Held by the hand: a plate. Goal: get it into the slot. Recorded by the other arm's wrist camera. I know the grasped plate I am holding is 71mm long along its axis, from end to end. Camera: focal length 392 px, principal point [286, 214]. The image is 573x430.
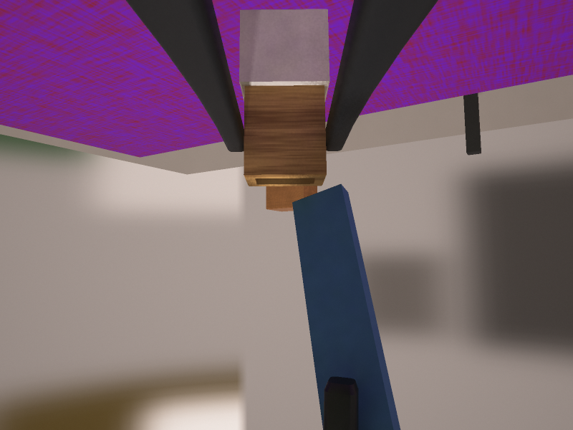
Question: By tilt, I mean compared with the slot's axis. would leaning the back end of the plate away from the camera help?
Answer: yes

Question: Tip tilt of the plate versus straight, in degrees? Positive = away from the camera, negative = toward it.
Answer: +20.2°

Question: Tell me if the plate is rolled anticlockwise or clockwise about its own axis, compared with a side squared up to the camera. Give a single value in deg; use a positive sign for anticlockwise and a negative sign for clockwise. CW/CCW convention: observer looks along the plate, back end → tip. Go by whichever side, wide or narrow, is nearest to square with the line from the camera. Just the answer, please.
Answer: 19.4

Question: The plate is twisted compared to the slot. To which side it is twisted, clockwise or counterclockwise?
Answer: Counterclockwise

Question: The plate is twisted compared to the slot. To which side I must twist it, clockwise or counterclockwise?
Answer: Clockwise

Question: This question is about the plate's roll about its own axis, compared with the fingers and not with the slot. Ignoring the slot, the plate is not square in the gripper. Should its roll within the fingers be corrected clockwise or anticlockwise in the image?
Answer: Clockwise

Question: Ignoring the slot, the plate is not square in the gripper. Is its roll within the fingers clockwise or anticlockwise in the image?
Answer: Anticlockwise

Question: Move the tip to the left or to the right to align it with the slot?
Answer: Left

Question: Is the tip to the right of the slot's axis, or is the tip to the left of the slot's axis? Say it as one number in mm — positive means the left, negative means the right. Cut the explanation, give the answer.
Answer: -11.0

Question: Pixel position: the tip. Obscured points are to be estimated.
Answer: [319, 196]

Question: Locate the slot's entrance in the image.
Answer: [285, 181]

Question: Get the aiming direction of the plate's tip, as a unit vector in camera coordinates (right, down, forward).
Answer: [-0.11, -0.87, 0.49]

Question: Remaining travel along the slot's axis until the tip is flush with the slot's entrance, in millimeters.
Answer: 5.4 mm

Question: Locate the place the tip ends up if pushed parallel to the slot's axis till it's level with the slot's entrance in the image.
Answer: [319, 180]

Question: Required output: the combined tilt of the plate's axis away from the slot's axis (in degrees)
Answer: 21.2
